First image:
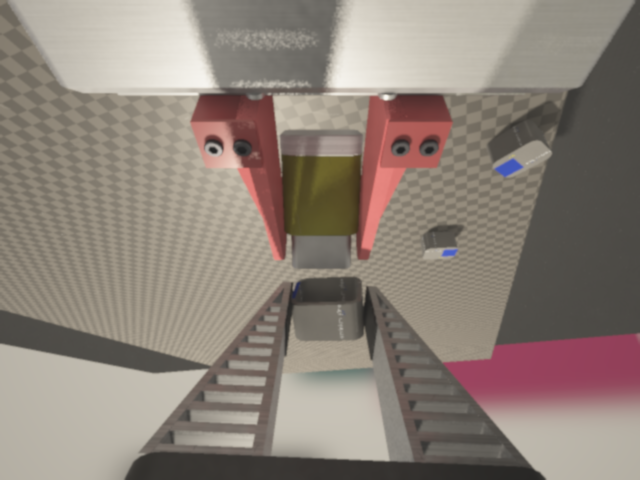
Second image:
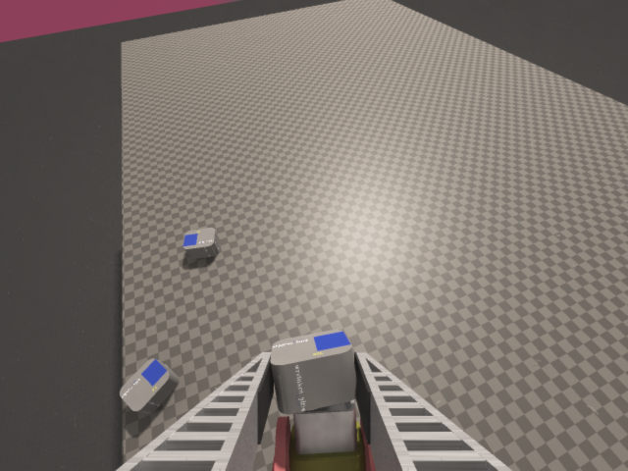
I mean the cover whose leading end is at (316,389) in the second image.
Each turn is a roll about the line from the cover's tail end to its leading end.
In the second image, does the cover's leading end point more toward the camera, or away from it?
Away

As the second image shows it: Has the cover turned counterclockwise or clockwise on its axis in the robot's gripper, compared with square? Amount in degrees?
Counterclockwise, 5.8 deg

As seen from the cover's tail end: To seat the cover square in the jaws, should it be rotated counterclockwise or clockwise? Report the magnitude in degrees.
Clockwise, 5.8 deg

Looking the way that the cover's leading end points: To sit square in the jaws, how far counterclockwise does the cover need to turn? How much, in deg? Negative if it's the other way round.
-5.8
